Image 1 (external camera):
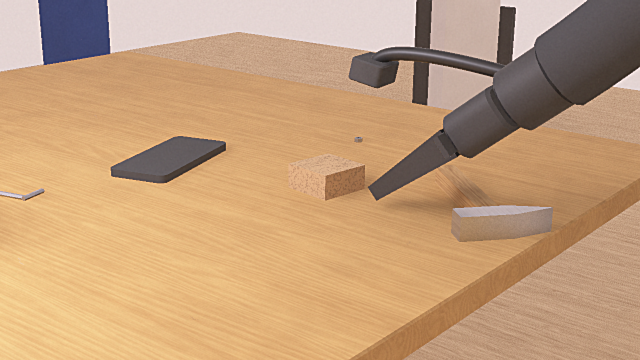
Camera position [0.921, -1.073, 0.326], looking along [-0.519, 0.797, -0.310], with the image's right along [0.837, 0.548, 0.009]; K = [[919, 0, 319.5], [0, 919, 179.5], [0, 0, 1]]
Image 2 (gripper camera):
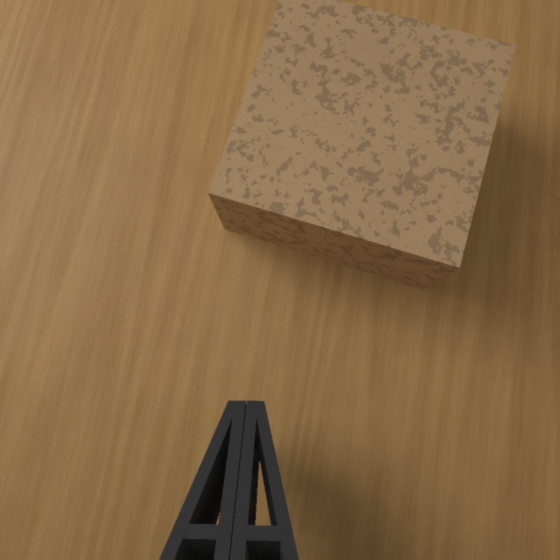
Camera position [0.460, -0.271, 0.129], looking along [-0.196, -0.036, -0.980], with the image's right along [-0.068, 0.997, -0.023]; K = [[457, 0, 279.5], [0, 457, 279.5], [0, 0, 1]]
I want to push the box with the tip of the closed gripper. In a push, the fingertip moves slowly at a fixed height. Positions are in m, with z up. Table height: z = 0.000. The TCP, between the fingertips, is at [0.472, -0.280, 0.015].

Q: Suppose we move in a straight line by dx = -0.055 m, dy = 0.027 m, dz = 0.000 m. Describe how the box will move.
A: It slides, and turns counterclockwise by about 15° (seen from above).
